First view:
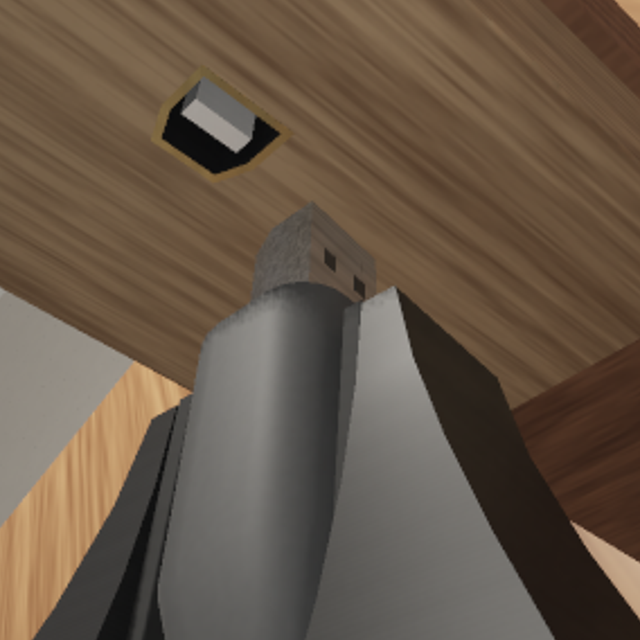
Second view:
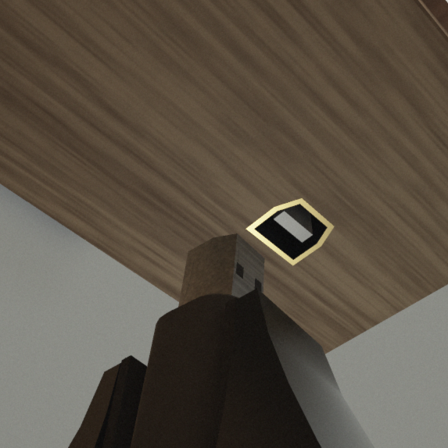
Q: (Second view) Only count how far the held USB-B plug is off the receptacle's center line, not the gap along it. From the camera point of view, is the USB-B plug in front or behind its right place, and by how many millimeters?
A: In front, 5 mm
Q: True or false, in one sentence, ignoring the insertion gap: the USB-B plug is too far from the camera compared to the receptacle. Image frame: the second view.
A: False, it is not too far from the camera.
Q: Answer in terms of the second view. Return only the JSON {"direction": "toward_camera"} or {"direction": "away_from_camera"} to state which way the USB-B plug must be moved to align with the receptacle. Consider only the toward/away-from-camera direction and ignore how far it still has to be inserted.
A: {"direction": "away_from_camera"}
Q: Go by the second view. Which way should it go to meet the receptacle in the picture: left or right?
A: Right
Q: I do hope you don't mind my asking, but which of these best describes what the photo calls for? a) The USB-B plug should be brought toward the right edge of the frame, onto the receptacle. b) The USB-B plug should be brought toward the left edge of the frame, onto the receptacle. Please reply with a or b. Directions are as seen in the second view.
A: a
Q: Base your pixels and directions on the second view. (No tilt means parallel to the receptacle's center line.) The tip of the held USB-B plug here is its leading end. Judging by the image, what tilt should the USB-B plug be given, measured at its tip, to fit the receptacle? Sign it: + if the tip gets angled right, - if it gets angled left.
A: -2°
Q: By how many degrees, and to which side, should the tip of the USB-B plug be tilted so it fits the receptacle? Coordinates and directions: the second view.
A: 2° to the left
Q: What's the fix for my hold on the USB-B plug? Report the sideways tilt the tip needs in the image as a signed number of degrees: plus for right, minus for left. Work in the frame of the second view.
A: -2°
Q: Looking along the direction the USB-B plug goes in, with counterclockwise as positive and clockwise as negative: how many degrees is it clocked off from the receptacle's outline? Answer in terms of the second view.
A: -7°
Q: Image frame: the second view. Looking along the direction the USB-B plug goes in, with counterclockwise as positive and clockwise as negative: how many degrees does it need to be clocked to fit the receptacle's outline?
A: 7°
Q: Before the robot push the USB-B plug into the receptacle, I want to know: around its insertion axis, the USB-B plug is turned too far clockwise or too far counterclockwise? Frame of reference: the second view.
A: Too far clockwise
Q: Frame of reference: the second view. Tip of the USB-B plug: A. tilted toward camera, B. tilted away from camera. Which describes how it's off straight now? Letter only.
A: A
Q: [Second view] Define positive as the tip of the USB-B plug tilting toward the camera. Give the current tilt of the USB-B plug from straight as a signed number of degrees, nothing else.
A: 5
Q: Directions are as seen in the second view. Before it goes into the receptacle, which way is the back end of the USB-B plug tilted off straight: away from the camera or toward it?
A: The back end is tilted 5° away from the camera.
